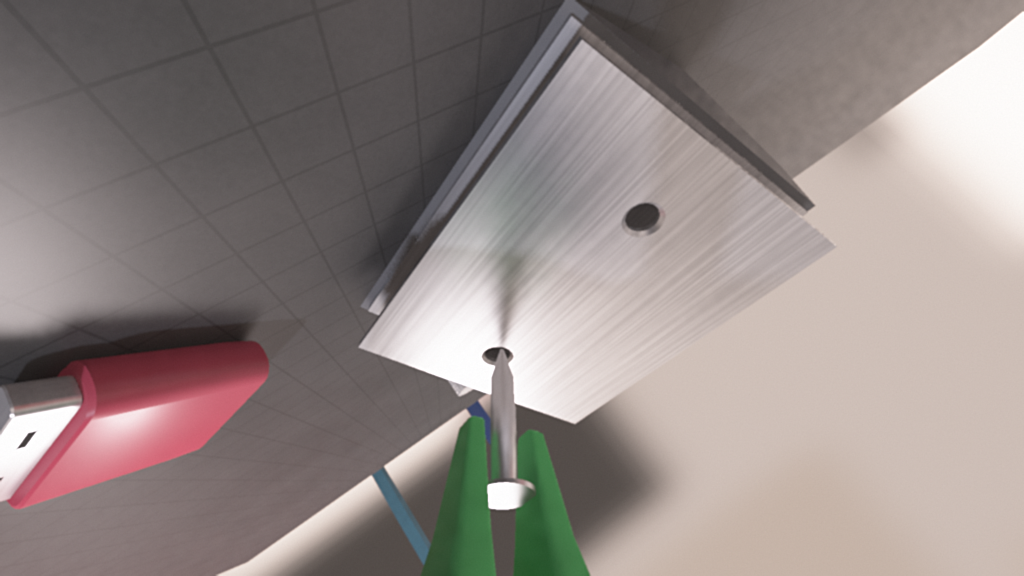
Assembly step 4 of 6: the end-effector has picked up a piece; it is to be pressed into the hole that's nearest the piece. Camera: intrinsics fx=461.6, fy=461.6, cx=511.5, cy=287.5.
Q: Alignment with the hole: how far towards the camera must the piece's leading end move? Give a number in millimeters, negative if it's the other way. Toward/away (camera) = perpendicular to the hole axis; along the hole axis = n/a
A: -2.9
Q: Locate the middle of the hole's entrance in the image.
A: (497, 356)
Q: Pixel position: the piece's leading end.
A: (501, 349)
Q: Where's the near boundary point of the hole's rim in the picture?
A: (497, 348)
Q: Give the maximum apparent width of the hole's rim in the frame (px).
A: 26 px
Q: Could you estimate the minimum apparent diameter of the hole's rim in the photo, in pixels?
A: 16 px
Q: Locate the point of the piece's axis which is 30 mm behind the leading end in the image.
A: (504, 465)
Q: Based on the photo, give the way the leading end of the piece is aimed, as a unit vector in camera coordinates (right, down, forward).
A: [-0.03, -0.70, 0.72]
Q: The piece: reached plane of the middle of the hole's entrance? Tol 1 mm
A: yes
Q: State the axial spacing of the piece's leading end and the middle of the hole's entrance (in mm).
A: 0.1 mm
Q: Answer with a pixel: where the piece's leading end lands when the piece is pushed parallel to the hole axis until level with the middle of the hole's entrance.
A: (501, 349)
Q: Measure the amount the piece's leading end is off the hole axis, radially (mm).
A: 3.1 mm
